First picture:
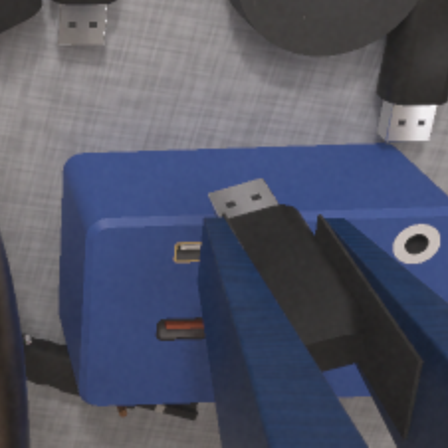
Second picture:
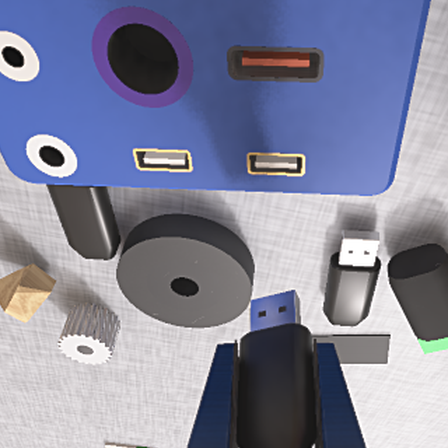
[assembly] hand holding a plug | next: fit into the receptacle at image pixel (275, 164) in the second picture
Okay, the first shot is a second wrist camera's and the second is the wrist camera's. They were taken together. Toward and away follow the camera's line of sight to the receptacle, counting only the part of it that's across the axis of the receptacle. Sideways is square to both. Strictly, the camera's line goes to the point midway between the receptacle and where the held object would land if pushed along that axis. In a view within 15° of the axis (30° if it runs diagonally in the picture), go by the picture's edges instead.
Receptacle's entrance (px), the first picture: (201, 251)
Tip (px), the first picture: (237, 193)
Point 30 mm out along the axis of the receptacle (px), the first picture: (251, 345)
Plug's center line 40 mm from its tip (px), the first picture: (314, 333)
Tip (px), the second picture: (275, 299)
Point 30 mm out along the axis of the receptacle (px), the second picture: (266, 256)
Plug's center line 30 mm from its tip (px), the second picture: (276, 402)
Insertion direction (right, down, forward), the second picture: [0.06, -0.80, 0.60]
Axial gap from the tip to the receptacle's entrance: 17.2 mm
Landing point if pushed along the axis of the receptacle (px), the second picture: (279, 251)
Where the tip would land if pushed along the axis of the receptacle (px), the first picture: (208, 150)

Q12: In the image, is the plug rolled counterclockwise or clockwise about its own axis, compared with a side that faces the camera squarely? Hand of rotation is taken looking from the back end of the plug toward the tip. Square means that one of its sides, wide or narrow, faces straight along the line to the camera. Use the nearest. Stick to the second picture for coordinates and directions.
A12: Counterclockwise

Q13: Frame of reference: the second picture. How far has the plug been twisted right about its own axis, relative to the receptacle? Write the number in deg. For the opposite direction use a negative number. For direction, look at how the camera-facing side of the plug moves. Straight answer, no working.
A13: -20

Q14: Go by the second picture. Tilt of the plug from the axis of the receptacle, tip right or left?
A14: Left

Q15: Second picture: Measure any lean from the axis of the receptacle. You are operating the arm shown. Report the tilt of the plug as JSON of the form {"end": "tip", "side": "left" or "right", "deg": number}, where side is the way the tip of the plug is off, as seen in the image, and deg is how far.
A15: {"end": "tip", "side": "left", "deg": 4}

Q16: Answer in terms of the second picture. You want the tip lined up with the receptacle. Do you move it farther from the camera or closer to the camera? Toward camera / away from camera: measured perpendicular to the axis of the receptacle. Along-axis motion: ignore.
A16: Closer

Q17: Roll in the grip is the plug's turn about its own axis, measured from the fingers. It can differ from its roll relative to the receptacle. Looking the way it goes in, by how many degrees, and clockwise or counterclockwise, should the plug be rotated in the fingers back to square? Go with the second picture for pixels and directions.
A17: It should be rotated 20° clockwise back to square.

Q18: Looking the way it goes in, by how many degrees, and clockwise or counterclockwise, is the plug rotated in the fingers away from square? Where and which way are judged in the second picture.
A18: It's rotated 20° counterclockwise away from square.

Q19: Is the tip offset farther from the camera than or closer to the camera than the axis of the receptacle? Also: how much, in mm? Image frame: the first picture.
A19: Closer, 24.7 mm

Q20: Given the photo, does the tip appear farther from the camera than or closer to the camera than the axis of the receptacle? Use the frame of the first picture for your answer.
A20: Closer
